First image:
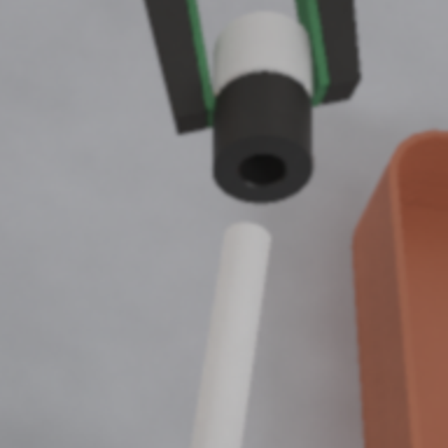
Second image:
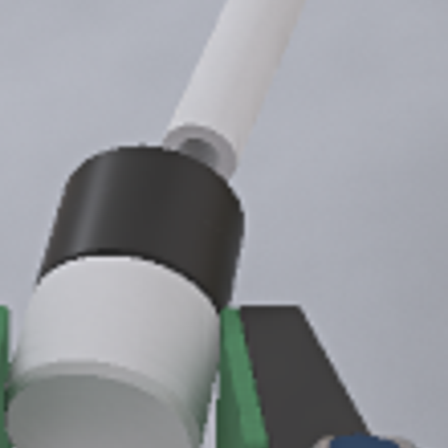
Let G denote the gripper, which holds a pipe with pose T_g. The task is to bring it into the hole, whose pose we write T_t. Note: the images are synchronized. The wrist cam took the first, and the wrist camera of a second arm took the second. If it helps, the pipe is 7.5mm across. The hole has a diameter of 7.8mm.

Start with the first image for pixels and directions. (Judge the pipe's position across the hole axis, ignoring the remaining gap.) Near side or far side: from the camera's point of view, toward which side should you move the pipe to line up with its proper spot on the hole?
Near side
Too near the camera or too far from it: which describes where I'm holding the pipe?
Too far from it.
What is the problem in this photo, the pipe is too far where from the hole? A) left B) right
A
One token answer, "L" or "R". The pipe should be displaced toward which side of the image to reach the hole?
R
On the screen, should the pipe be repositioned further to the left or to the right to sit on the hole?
It should be repositioned further to the right.
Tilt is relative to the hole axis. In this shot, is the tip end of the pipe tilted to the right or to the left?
It's tilted to the right.
